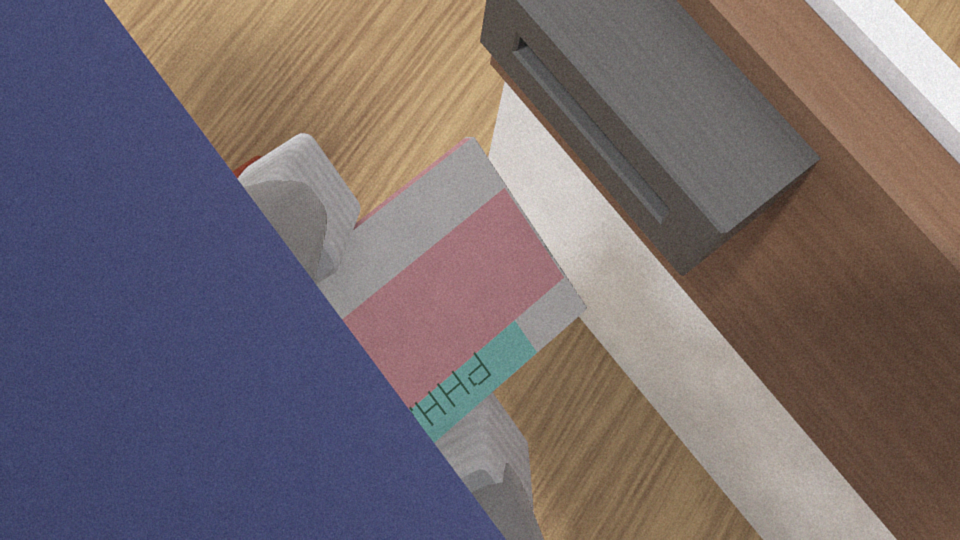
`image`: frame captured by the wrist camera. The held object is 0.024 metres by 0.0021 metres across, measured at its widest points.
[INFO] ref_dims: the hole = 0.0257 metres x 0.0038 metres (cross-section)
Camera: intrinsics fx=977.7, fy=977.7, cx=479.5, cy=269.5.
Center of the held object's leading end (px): (529, 224)
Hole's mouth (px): (588, 128)
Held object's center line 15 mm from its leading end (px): (427, 308)
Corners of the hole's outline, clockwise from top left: (517, 36), (668, 209), (659, 221), (514, 52)
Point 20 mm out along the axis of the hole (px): (446, 230)
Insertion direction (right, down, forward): [0.78, -0.58, 0.23]
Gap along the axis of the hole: 11.1 mm
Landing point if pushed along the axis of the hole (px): (604, 168)
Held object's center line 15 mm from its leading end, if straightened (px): (422, 303)

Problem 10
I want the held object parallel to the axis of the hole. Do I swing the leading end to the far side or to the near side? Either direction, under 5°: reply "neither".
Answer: neither

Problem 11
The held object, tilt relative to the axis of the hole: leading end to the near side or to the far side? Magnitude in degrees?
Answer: 1.2° to the far side

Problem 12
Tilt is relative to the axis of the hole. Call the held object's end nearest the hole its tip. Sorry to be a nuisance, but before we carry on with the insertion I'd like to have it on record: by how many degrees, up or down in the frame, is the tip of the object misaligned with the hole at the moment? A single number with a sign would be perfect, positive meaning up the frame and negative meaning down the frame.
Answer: +3.0°

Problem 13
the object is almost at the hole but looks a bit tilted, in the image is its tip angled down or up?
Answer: its tip is angled up.

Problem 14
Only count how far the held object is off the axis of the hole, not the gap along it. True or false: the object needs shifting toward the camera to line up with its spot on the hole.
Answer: True

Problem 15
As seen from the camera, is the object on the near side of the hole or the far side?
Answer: far

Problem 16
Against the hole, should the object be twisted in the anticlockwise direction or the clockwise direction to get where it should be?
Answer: anticlockwise

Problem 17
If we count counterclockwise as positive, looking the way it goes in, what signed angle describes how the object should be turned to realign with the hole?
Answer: 28.5°
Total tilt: 3.2°
